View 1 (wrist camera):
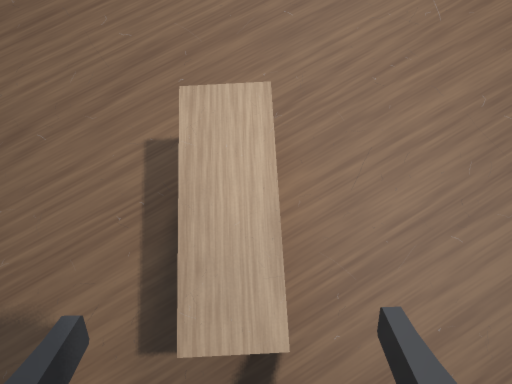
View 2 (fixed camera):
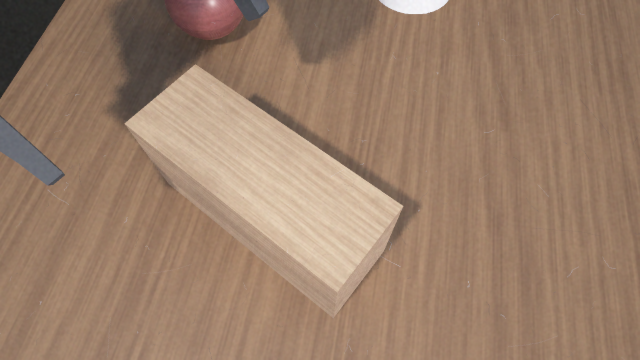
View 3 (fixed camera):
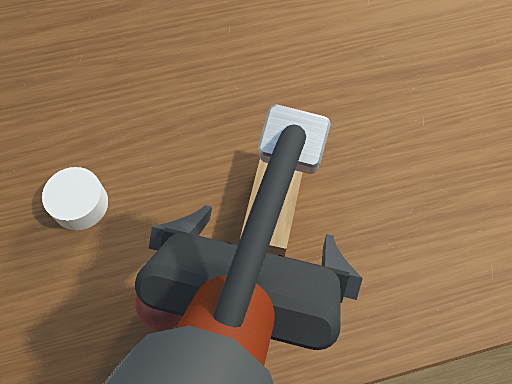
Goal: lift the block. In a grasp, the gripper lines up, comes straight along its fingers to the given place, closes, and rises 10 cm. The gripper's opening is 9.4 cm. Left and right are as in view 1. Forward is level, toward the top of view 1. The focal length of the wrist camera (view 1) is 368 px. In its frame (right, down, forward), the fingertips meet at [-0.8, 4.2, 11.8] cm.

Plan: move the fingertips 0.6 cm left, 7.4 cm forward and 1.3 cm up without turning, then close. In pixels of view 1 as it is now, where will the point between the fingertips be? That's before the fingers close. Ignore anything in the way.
[214, 98]

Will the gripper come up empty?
Yes.
